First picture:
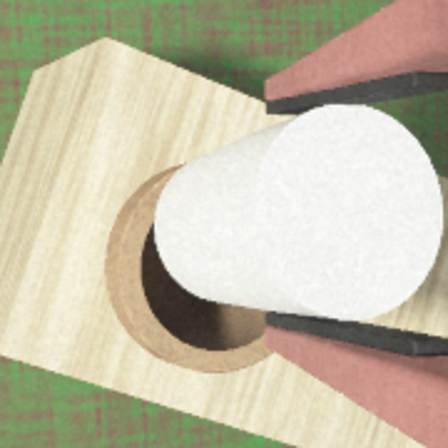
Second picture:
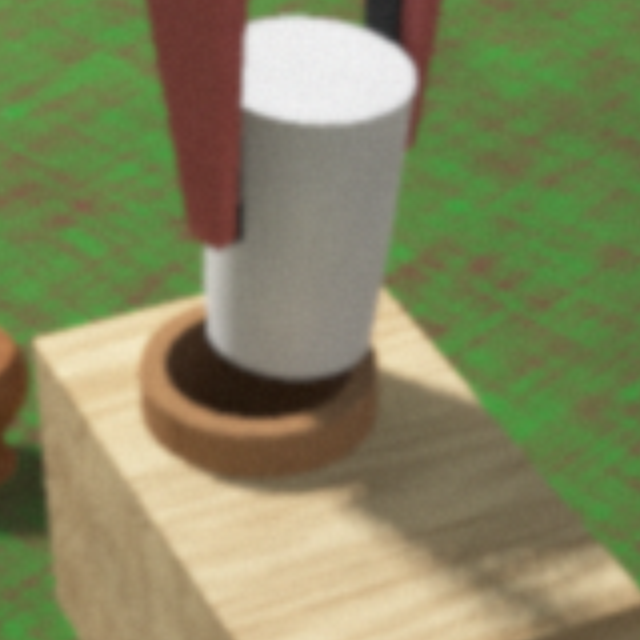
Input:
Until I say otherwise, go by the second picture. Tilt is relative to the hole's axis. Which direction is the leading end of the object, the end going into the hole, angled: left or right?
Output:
left
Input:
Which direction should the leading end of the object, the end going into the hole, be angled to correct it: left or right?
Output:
right
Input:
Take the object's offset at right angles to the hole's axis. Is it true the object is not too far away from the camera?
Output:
No
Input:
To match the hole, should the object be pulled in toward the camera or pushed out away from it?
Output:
Pulled in
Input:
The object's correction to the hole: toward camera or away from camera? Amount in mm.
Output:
Toward camera, 5 mm.
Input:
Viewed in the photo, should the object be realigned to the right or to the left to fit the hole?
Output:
Left
